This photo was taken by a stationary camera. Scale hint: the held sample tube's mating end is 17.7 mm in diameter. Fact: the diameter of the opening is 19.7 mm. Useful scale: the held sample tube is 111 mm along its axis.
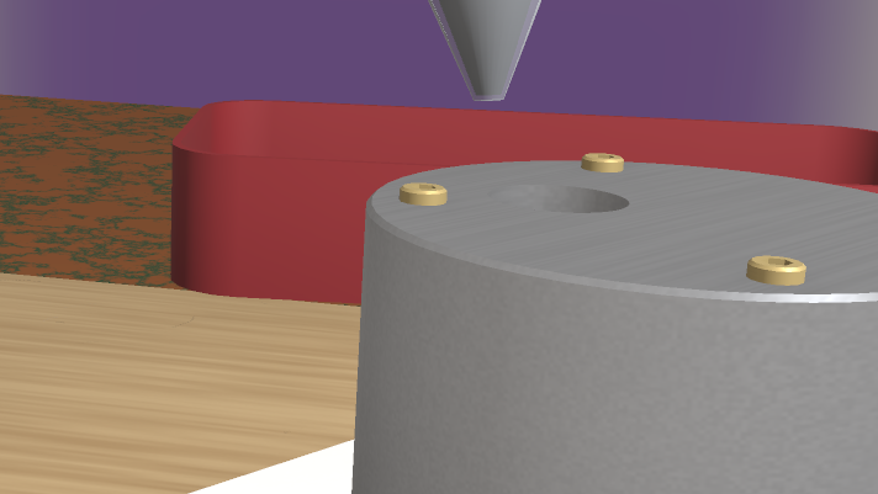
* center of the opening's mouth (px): (558, 198)
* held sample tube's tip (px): (488, 100)
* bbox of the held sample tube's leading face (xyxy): [473, 99, 503, 101]
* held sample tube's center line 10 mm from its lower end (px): (486, 32)
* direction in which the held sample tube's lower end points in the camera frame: [0.05, 0.98, 0.18]
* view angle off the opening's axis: 79 deg
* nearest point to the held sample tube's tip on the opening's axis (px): (564, 120)
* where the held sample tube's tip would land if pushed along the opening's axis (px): (483, 172)

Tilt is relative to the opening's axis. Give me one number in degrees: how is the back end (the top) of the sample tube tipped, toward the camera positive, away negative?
-5°

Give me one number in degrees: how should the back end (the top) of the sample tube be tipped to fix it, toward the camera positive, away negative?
+5°

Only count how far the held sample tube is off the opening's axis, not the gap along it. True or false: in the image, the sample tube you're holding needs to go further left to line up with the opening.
False

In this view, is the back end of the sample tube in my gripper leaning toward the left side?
Yes

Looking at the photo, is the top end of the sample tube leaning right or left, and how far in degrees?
Left, 6°

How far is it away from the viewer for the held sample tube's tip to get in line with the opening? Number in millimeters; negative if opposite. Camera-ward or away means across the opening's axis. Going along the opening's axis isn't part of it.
-16.6

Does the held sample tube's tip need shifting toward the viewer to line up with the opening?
yes
